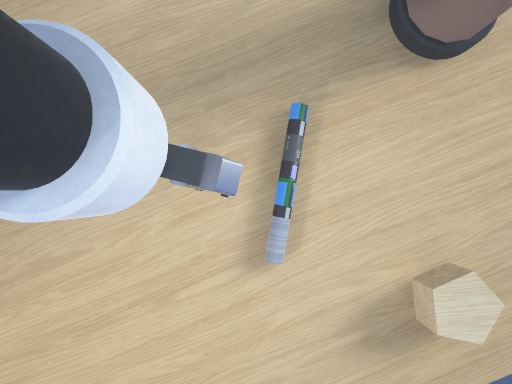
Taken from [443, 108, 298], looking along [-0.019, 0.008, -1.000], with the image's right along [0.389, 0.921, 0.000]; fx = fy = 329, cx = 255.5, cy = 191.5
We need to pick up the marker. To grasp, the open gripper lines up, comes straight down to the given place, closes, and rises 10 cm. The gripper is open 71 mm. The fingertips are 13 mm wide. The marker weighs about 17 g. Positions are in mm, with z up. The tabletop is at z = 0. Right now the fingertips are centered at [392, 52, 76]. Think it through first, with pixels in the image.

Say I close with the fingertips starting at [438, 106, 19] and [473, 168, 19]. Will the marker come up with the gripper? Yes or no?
Open fingertips: [252, 194] and [335, 203]
Their height above the table: 19 mm
Way in: clear.
Between the pads: nothing. They close 3 mm short of it.
Answer: No
